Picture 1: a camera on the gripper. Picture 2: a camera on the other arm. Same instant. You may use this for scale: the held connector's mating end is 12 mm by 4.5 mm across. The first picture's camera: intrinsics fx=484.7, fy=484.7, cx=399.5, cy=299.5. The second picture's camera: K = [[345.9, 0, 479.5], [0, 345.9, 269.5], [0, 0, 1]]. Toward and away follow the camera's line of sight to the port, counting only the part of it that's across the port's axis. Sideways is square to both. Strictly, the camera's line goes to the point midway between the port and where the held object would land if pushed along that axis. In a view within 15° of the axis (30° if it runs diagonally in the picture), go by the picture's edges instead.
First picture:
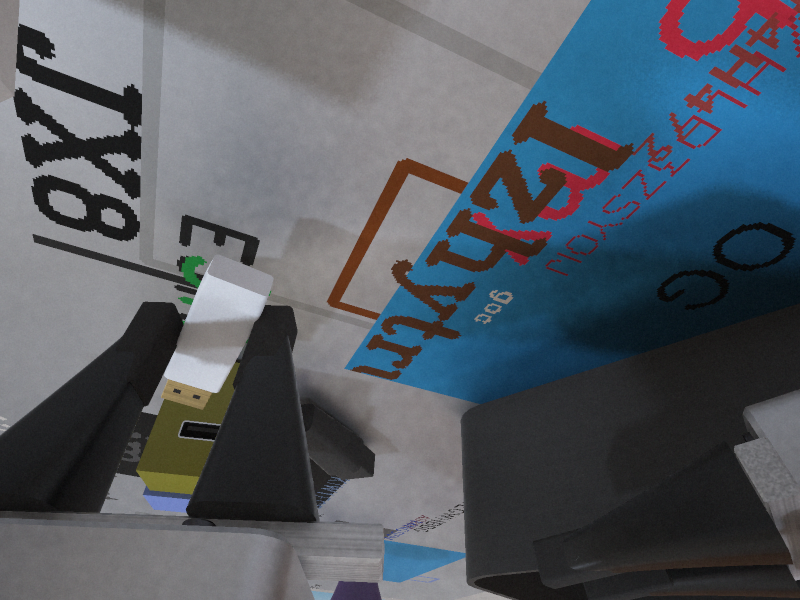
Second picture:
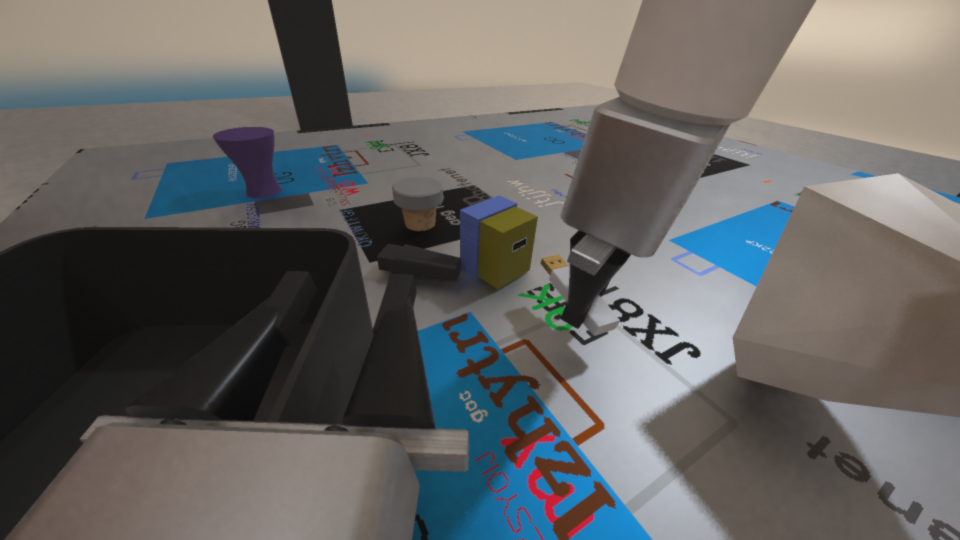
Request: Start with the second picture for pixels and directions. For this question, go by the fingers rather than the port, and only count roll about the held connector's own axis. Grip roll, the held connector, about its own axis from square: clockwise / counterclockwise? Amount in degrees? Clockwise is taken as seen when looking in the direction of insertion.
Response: 2.3 degrees counterclockwise

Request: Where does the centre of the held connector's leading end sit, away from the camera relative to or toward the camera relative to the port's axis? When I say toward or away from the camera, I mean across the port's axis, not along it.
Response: away

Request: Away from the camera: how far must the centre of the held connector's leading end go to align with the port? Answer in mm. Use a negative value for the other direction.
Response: -1.7

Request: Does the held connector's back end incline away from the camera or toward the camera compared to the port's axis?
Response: toward

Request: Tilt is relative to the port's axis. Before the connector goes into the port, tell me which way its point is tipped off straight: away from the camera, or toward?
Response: Away

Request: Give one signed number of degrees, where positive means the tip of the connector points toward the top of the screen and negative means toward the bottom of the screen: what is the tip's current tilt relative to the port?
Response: 18.2
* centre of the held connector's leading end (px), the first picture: (184, 397)
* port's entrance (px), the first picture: (201, 431)
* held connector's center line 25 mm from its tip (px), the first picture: (207, 348)
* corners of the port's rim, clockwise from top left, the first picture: (184, 421), (223, 426), (219, 440), (179, 436)
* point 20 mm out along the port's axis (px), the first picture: (191, 402)
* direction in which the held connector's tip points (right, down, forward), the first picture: [-0.50, 0.63, 0.59]
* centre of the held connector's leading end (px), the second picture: (549, 258)
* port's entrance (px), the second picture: (519, 244)
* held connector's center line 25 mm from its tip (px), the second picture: (573, 288)
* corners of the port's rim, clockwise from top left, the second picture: (513, 244), (526, 237), (525, 244), (512, 251)
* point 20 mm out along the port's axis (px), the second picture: (545, 258)
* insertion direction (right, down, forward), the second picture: [-0.69, -0.44, 0.57]
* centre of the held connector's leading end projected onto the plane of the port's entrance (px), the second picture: (521, 244)
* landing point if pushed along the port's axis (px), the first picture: (196, 429)

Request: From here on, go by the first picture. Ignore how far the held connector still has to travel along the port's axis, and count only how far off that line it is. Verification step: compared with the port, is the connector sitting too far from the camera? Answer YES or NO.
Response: YES
